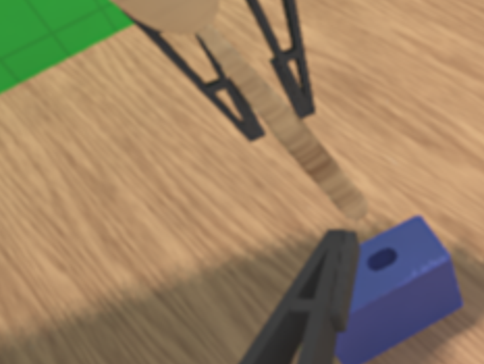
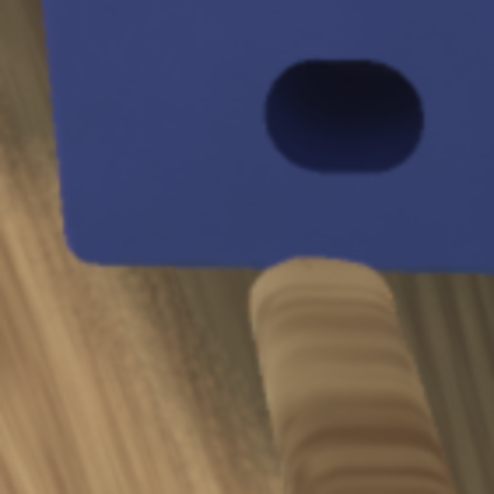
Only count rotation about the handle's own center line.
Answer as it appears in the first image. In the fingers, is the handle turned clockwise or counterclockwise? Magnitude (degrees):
6 degrees clockwise
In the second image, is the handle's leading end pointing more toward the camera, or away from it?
Away
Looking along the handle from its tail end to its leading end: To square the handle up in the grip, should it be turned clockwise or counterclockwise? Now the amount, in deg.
6 degrees counterclockwise
